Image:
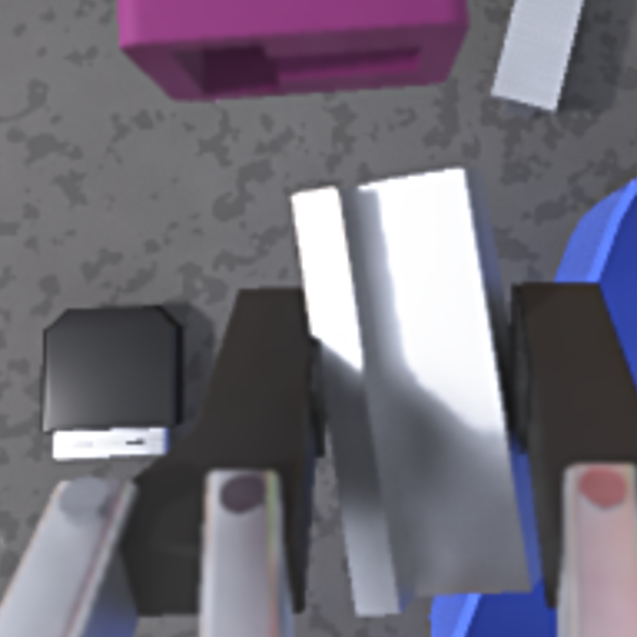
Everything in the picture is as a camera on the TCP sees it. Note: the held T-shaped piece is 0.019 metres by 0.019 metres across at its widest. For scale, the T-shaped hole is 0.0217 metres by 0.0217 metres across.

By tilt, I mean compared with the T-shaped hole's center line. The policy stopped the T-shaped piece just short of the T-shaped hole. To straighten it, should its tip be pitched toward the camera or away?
Its tip should be pitched away from the camera.
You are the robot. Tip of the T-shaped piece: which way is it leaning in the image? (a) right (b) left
b
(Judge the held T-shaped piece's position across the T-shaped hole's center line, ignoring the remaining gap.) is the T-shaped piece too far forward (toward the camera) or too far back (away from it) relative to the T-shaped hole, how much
too far back, 29.9 mm
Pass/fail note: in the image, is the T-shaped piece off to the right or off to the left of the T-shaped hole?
Off to the right
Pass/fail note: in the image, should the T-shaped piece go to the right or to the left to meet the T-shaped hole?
To the left
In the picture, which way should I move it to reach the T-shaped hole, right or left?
left
